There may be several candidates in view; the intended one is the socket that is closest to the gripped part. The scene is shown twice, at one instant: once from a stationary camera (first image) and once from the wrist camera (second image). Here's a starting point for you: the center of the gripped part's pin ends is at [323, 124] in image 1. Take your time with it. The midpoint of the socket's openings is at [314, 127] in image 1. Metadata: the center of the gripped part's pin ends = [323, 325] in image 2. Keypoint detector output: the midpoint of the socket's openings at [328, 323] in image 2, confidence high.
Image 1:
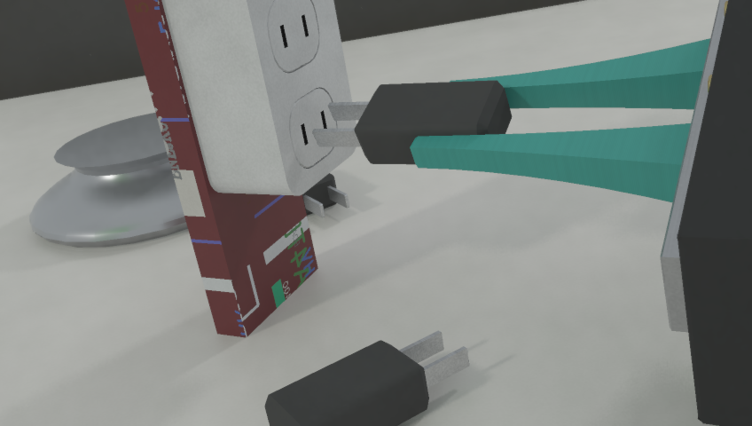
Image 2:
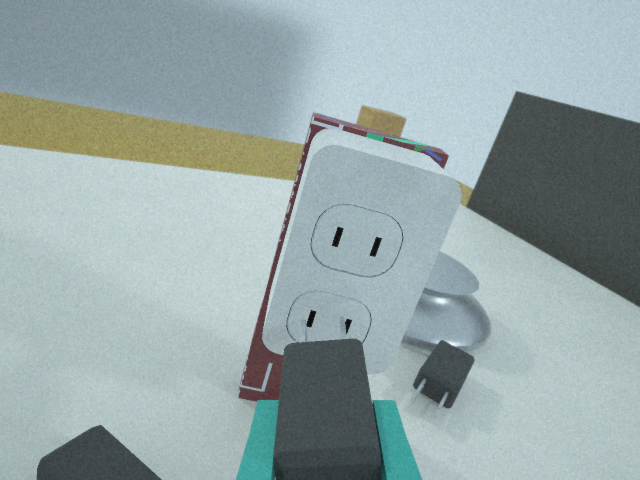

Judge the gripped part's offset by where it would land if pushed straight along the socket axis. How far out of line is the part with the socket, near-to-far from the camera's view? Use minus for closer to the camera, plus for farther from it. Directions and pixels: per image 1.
-3.1 mm
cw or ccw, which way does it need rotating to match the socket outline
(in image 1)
cw
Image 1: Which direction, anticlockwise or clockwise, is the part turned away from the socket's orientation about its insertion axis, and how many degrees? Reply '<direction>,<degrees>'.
anticlockwise,21
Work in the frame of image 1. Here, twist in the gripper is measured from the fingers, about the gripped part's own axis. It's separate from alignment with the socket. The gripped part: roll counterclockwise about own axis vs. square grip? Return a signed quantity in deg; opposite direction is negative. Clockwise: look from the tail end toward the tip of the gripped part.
+5
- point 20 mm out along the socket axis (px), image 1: [368, 127]
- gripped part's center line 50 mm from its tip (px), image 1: [470, 122]
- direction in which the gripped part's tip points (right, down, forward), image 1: [-0.88, -0.04, 0.47]
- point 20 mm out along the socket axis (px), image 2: [330, 360]
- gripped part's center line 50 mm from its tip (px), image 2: [327, 449]
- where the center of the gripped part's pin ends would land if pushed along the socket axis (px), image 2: [323, 316]
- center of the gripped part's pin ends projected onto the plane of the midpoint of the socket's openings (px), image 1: [309, 124]
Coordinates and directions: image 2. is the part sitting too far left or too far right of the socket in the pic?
too far left
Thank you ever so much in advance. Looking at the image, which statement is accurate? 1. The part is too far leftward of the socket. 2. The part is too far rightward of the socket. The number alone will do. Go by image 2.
1
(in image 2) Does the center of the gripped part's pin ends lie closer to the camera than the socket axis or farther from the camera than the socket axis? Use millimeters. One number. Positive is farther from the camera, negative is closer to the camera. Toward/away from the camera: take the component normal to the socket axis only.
-2.6
